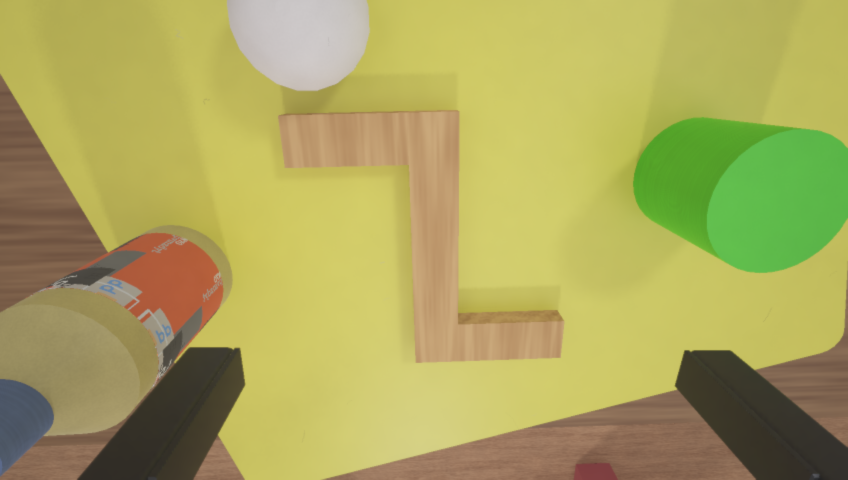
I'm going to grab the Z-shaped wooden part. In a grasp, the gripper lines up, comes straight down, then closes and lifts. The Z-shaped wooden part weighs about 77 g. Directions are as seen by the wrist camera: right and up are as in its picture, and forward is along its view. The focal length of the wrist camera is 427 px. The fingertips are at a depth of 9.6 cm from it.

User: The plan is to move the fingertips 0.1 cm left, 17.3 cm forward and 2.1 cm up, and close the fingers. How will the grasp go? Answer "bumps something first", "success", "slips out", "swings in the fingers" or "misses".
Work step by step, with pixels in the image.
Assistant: Open fingertips: (358, 250) and (513, 252)
Their height above the table: 0.7 cm
Way in: clear.
The fingers overlap it by 0.8 cm from their tips.
Width at the pads: 2.8 cm
Once gripped, the pads press on it head-on.
Weight: about 77 g
Center of mass: (434, 246), 0.3 cm horizontally from the middle of where it's gripped
The pads can hold that.
Answer: success

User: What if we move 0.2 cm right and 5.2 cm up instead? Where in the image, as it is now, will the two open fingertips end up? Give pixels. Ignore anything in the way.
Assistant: (253, 129) and (688, 139)

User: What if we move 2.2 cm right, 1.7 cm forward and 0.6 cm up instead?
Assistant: (356, 322) and (722, 325)
